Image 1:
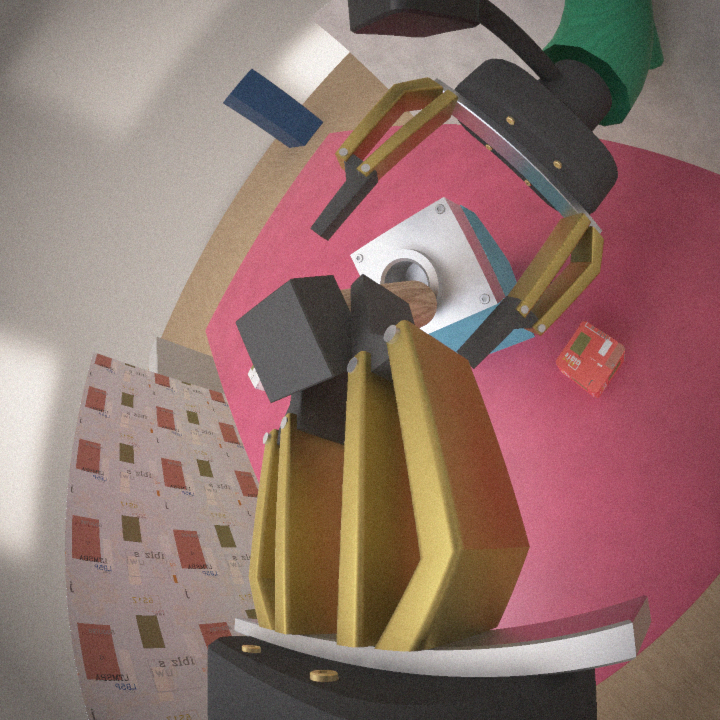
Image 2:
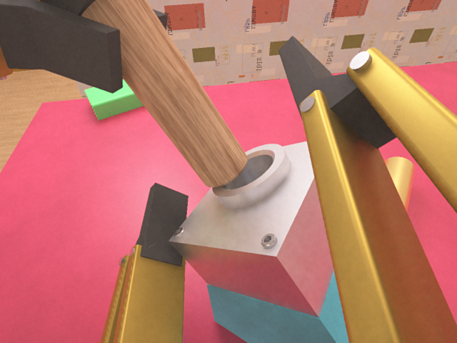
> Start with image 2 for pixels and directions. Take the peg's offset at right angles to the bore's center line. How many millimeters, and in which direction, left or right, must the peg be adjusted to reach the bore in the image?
9.9 mm, right
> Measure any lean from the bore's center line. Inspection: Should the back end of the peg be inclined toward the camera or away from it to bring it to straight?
The back end should be inclined 2° away from the camera.
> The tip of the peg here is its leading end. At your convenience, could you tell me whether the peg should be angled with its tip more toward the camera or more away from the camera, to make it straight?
Toward
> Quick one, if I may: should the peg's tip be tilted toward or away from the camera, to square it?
Toward
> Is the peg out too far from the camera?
Yes
